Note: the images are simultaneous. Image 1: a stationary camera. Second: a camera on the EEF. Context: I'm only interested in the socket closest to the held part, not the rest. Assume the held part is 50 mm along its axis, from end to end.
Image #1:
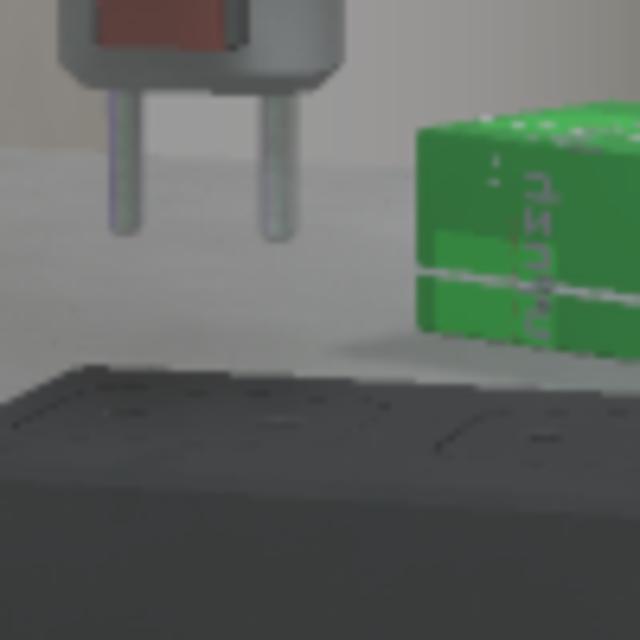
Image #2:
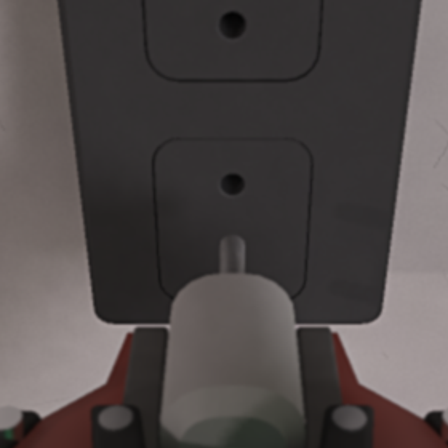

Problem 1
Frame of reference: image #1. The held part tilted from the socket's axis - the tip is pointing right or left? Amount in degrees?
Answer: 0 degrees
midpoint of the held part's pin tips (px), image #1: [201, 234]
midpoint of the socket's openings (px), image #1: [202, 417]
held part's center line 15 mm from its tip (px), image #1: [201, 109]
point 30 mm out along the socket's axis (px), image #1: [201, 168]
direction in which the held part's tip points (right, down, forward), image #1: [0.00, 1.00, 0.08]
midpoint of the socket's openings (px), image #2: [232, 225]
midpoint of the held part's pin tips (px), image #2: [232, 286]
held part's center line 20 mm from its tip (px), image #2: [232, 354]
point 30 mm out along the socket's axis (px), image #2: [232, 311]
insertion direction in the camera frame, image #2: [0.00, -0.58, 0.82]
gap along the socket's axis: 22.1 mm
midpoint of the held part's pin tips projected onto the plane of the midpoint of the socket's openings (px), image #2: [232, 225]
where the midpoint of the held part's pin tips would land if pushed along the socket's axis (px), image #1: [202, 417]
